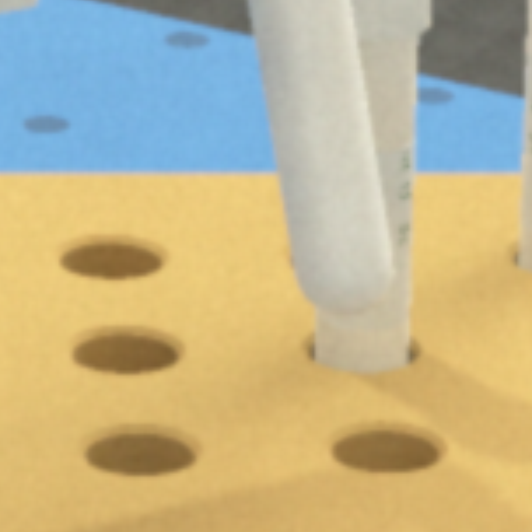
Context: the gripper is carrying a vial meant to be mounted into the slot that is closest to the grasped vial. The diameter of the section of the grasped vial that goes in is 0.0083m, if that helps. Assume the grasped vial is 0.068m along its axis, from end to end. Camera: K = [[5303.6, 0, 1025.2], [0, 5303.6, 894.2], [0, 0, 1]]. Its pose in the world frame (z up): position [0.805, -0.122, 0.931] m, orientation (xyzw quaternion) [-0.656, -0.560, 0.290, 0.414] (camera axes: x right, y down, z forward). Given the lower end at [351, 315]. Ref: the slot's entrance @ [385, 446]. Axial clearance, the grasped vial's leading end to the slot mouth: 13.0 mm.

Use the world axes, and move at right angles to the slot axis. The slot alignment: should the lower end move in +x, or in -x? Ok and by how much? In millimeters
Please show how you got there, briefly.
Move right ≈ 3.1 mm, along [0.11, 0.99, 0.00]
Move away from the camera ≈ 1.9 mm, along [-0.99, 0.11, 0.00]
x: 3.1 × 0.11 + 1.9 × -0.99 = -1.5 mm
Answer: -x, 1.5 mm
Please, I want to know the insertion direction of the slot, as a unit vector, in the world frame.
[0.00, 0.00, -1.00]
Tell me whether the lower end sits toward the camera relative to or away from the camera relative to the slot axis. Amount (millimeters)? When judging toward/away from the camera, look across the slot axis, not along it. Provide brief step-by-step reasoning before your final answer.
Lower end at [351, 315], slot at [385, 446]
Gap along the axis ≈ 13.0 mm
Pushed straight in, it lands at [348, 454]
Its miss has a component of 9.3 px toward the camera
Scale that way ≈ 4.93 px/mm
Offset = 9.3 / 4.93 = 1.9 mm
Answer: Toward, 1.9 mm
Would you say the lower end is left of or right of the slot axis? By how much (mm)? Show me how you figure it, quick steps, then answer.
Lower end at [351, 315], slot at [385, 446]
Gap along the axis ≈ 13.0 mm
Pushed straight in, it lands at [348, 454]
Its miss has a component of 37.0 px left
Scale that way ≈ 11.75 px/mm
Offset = 37.0 / 11.75 = 3.1 mm
Answer: Left, 3.1 mm
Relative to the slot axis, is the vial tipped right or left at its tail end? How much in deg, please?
Left, 11 degrees
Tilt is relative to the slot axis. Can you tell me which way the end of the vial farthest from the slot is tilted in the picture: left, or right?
Left
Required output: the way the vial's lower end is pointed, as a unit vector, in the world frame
[0.33, 0.15, -0.93]
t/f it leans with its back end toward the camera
false
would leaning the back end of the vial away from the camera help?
no
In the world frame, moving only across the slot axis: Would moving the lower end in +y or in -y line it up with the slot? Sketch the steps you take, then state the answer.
Move right ≈ 3.1 mm, along [0.11, 0.99, 0.00]
Move away from the camera ≈ 1.9 mm, along [-0.99, 0.11, 0.00]
y: 3.1 × 0.99 + 1.9 × 0.11 = 3.3 mm
Answer: +y
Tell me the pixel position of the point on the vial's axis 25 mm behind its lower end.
[302, 18]
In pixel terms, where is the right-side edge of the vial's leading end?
[374, 311]
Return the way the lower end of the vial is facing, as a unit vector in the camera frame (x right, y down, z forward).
[0.14, 0.97, 0.21]
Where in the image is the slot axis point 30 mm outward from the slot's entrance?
[394, 118]
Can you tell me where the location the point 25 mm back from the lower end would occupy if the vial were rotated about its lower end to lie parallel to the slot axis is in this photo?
[358, 34]
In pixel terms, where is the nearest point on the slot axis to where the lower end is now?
[389, 307]
